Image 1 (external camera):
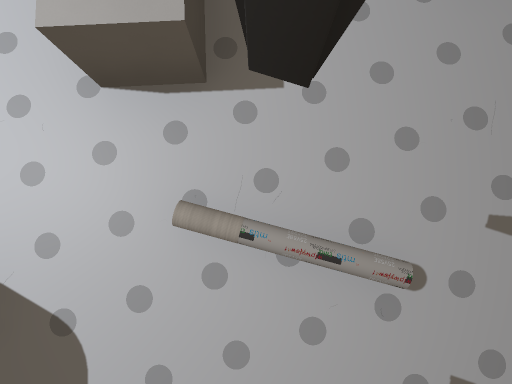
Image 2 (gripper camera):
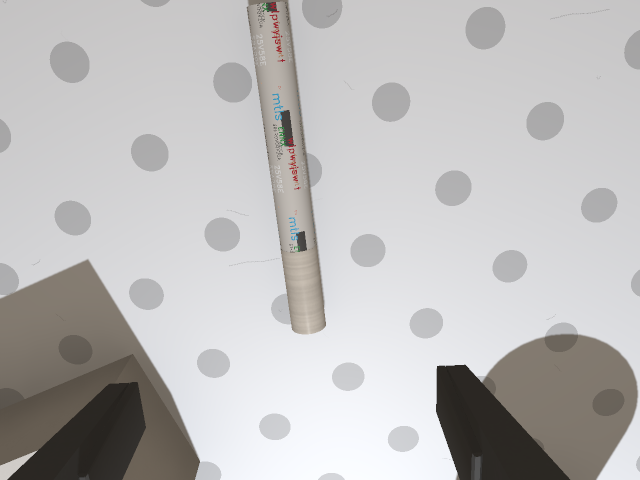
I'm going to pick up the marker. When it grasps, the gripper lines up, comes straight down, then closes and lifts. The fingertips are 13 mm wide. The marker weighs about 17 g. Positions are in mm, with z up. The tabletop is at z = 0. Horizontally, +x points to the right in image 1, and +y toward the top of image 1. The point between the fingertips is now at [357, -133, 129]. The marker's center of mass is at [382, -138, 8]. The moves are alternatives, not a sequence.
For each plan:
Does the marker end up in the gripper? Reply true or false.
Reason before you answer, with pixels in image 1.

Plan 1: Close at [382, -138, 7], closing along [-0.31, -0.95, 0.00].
Open fingertips: [270, 299] and [305, 188]
Their height above the table: 7 mm
Way in: clear.
The fingers overlap it by 9 mm from their tips.
Width at the pads: 16 mm
Once gripped, the pads press on it head-on.
Weight: about 17 g
Center of mass: [289, 243], 0 mm horizontally from the middle of where it's gripped
The pads can hold that.
Answer: true

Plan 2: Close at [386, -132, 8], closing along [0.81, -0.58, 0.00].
Open fingertips: [248, 199] and [342, 267]
Their height above the table: 8 mm
Way in: a finger hits the marker at [352, 261].
Answer: false
